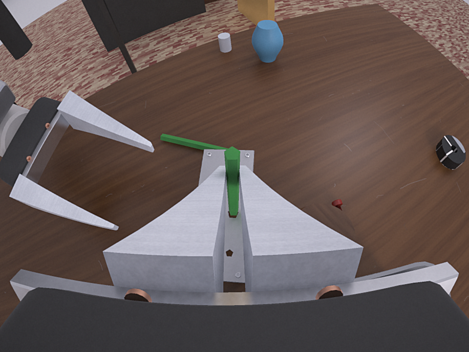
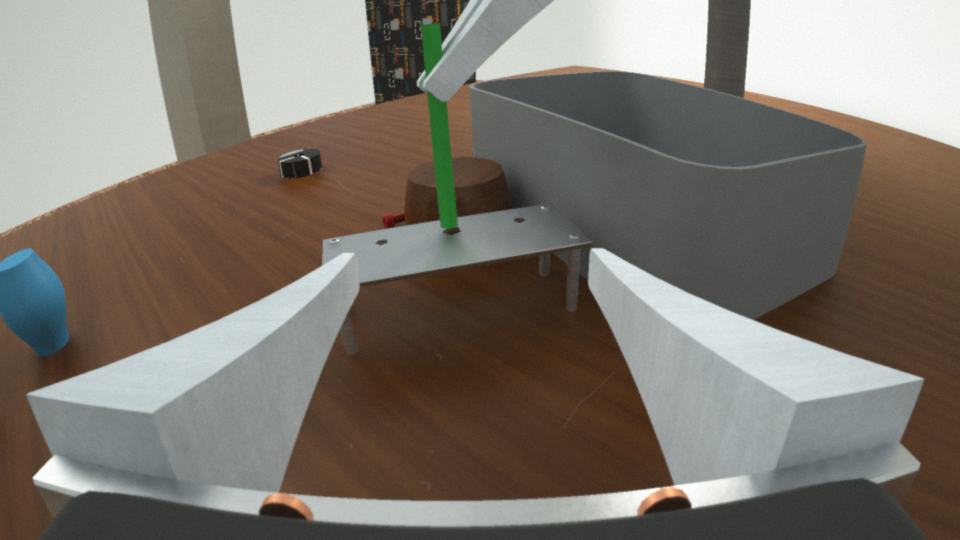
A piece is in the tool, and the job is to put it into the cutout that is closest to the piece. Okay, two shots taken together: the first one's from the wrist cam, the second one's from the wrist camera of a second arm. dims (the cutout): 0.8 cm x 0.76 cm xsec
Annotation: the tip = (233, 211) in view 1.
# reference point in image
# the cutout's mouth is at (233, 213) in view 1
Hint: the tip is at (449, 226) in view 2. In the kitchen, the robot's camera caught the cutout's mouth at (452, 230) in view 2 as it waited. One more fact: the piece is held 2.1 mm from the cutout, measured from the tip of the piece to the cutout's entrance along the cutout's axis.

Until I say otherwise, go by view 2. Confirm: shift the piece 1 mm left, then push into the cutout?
No. That move goes the wrong way. Swing the piece's tail end 4.9° closer to the camera, pivoting on its tip. Twist it 5.9° clockwise, as seen from its tail end. Move the piece 1 mm right. Then guide it straight in.
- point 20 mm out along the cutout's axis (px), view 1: (230, 204)
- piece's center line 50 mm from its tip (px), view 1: (232, 184)
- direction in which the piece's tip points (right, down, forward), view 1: [0.00, 0.43, 0.90]
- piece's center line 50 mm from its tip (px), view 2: (438, 108)
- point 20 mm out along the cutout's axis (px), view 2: (448, 186)
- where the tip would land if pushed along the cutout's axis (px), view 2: (449, 230)
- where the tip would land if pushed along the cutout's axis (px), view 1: (233, 212)
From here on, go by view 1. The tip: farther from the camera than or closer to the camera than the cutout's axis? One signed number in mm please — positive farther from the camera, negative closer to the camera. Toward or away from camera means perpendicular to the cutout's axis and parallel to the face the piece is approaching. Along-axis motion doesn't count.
1
